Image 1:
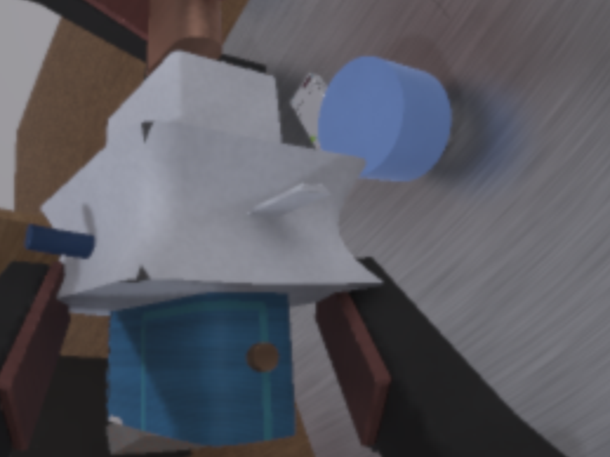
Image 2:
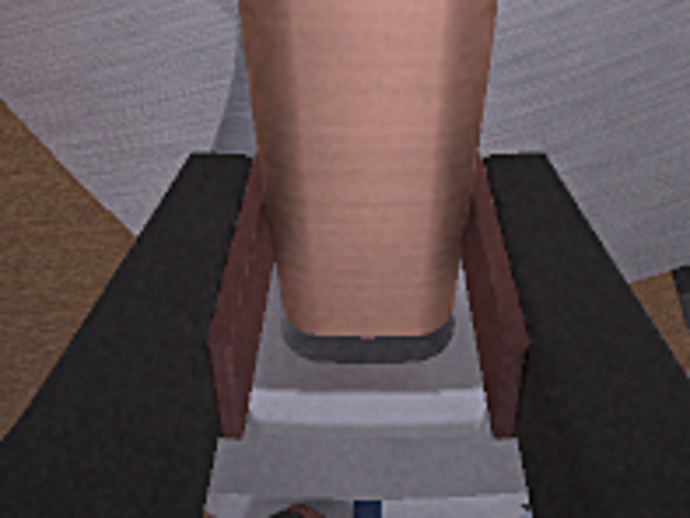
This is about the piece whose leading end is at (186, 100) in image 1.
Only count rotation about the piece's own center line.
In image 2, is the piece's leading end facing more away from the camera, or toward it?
Toward
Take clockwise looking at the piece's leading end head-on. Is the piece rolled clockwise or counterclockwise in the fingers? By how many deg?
28.6° counterclockwise
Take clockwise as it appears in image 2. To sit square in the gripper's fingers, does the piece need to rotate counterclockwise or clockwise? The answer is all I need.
Clockwise
